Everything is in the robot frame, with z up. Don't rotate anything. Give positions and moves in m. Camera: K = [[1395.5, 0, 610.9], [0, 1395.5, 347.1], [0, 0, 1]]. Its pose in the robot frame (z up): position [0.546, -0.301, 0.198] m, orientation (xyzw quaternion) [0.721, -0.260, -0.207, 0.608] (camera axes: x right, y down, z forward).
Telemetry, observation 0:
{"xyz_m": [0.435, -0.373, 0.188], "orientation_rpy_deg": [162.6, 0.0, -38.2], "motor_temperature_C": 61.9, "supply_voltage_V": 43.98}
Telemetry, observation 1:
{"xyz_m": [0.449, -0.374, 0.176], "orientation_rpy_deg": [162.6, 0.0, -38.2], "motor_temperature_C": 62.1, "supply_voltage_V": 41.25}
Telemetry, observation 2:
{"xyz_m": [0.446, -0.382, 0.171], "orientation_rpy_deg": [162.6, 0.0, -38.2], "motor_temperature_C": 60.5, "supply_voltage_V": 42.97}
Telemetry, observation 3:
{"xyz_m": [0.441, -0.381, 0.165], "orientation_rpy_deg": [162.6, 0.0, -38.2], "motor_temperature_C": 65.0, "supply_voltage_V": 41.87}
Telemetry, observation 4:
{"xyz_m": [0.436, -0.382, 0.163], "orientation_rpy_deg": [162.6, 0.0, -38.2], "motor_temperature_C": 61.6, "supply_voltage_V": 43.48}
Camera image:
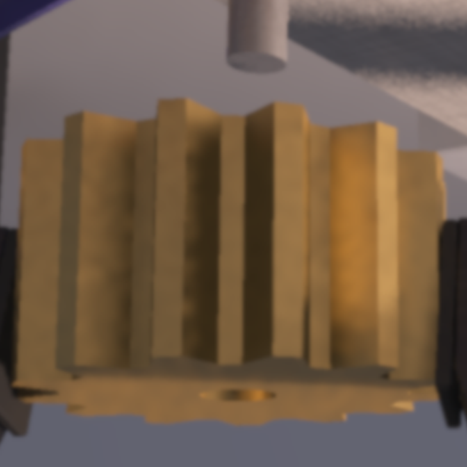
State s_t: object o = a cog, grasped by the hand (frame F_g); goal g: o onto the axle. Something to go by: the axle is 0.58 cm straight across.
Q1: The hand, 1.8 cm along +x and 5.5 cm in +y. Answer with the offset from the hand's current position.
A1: [0.018, 0.055, 0.000]
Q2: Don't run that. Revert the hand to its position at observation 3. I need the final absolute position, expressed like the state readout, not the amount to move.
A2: [0.441, -0.381, 0.165]
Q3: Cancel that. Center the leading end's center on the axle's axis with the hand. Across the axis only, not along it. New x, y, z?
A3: [0.437, -0.383, 0.163]
